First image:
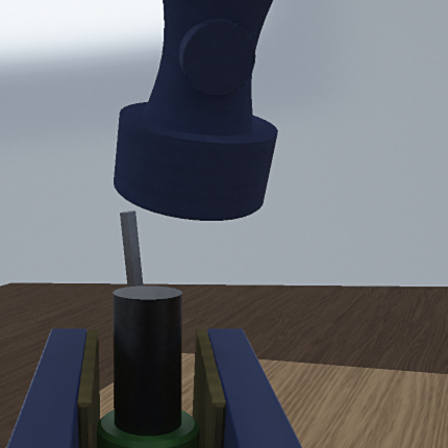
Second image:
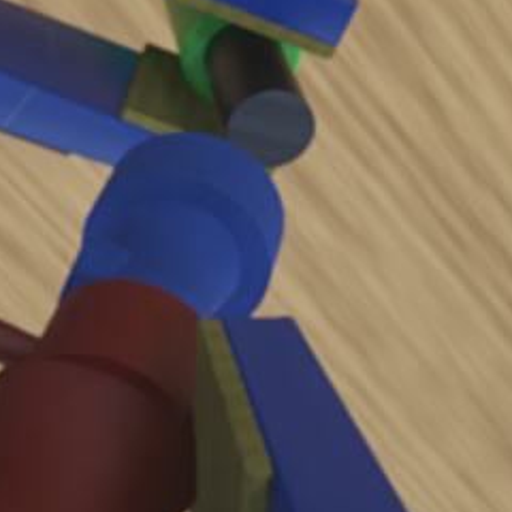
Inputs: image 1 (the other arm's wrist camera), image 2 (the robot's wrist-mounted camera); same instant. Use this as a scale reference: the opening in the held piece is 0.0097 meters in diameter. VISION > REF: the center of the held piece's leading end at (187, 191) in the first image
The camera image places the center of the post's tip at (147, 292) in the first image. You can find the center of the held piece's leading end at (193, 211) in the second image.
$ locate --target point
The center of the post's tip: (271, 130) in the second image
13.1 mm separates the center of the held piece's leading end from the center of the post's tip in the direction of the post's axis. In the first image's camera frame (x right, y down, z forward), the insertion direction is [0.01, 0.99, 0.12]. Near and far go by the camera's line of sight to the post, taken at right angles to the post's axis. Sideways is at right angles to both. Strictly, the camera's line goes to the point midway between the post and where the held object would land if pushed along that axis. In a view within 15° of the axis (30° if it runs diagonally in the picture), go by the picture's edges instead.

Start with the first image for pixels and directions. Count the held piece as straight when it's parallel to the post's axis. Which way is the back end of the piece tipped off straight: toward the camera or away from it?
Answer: The back end is tipped toward the camera.
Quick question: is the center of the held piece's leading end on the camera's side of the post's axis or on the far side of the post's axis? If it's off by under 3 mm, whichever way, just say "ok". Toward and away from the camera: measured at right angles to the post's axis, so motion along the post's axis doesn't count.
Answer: Camera's side
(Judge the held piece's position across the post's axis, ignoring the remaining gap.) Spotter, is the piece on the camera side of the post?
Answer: Yes
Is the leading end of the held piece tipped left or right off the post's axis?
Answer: Left
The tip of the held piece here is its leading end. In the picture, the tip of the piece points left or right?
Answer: left
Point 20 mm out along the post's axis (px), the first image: (147, 134)
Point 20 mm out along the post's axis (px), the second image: (314, 240)
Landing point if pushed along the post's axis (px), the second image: (176, 142)
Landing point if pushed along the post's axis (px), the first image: (187, 306)
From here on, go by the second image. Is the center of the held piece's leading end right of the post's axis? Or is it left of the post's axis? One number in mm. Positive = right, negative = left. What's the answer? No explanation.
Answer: -9.4
